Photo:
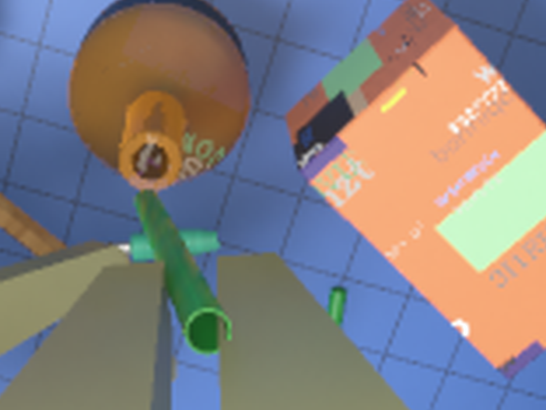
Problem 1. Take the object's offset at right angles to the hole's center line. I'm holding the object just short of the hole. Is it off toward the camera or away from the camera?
It's off away from the camera.
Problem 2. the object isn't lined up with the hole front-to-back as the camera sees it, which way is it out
back, away from the camera
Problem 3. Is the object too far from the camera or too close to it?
Too far from the camera, by 2 mm.
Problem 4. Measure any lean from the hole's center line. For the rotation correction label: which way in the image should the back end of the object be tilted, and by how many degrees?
Left, 4°
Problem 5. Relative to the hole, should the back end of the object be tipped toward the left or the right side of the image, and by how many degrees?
Toward the left side, 4 degrees
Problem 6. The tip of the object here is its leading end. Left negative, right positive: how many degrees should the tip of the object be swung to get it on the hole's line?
4°
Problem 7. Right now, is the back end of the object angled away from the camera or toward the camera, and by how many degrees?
Toward the camera, 13 degrees
